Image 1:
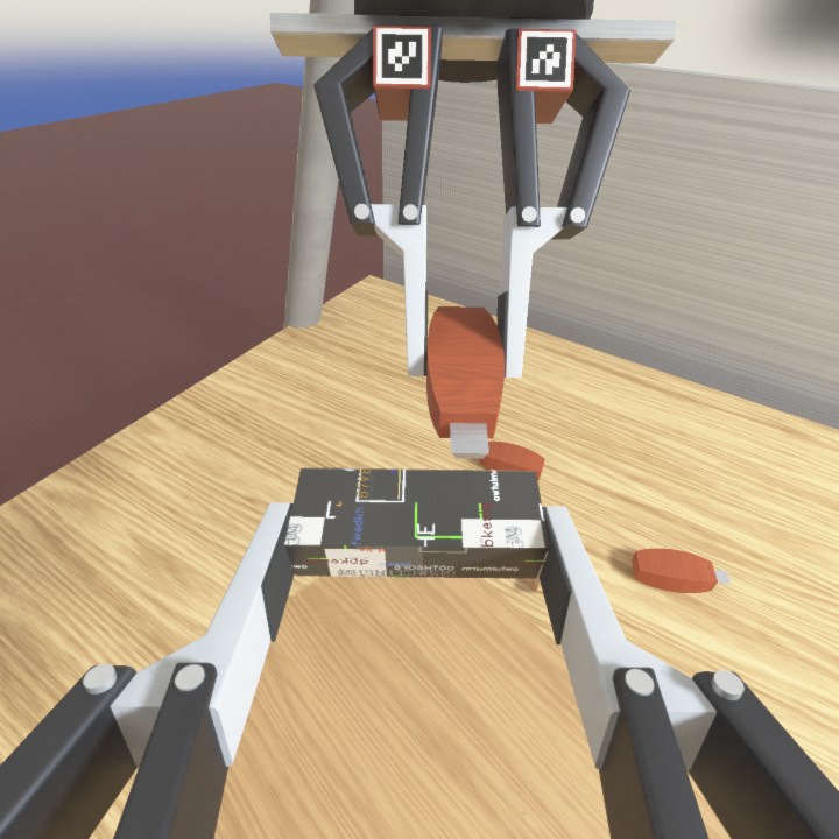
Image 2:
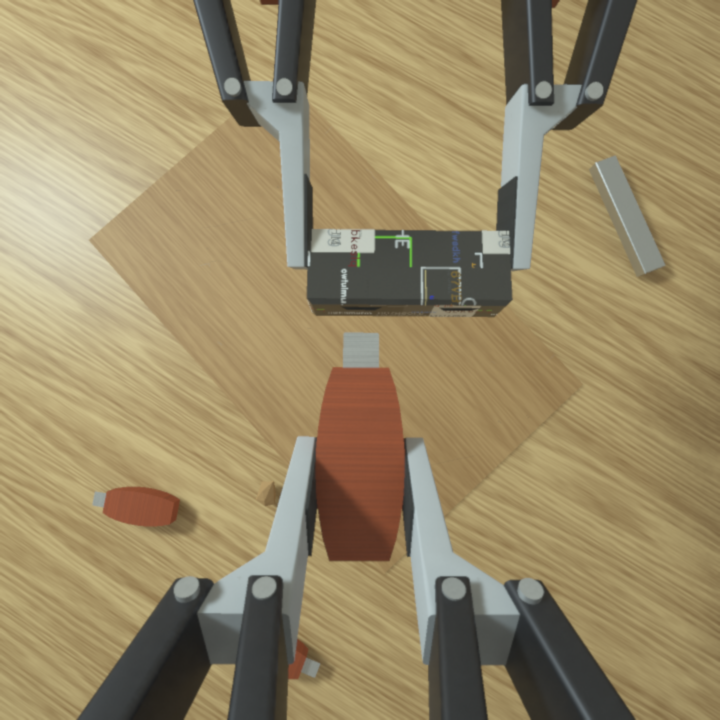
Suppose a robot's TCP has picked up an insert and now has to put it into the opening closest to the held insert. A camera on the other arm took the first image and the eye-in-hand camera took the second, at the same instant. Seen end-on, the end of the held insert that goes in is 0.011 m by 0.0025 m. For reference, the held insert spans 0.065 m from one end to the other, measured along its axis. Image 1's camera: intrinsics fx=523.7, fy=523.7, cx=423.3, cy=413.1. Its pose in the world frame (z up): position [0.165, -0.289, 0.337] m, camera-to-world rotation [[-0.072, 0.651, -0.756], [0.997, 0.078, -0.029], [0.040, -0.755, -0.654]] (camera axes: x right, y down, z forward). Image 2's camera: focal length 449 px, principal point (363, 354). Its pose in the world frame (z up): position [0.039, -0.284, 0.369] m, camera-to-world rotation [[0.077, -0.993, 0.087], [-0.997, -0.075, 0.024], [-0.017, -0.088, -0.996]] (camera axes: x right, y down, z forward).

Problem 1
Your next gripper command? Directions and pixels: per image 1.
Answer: It's lined up and straight, so push it straight in.
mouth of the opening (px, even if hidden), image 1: (471, 478)
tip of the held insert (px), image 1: (469, 455)
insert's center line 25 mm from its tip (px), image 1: (465, 395)
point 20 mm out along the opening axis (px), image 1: (467, 425)
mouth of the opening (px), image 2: (361, 308)
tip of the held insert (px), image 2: (361, 333)
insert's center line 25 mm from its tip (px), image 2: (360, 413)
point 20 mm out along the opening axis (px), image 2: (360, 370)
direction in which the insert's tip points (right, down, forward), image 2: [0.01, -0.98, 0.19]
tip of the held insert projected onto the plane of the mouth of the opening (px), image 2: (361, 308)
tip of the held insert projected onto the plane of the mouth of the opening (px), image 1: (471, 478)

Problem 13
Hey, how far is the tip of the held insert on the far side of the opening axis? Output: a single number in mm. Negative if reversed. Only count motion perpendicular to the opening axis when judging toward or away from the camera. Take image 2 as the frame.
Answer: 0.0
